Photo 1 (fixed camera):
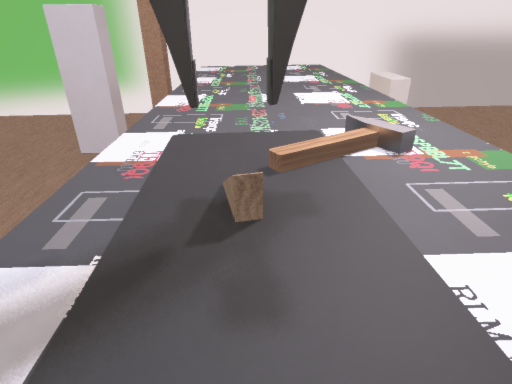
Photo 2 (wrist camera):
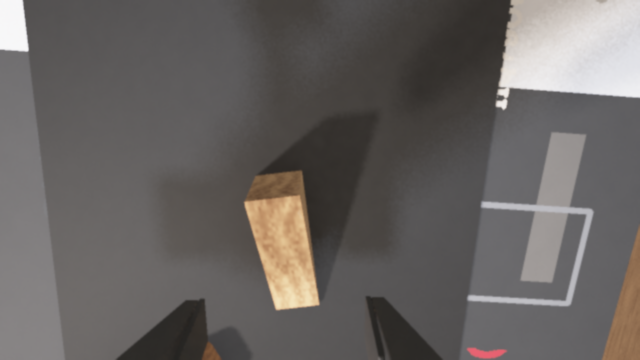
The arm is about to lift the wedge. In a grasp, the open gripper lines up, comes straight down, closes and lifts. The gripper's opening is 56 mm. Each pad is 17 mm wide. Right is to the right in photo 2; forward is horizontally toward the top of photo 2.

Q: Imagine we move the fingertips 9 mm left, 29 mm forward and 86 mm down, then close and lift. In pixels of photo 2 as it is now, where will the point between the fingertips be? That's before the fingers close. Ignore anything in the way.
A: [276, 175]

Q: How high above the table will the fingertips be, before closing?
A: 7 mm

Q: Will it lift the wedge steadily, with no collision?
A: Yes

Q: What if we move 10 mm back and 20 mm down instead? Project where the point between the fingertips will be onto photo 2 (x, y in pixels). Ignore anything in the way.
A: [289, 313]

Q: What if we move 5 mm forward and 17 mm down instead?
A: [287, 283]
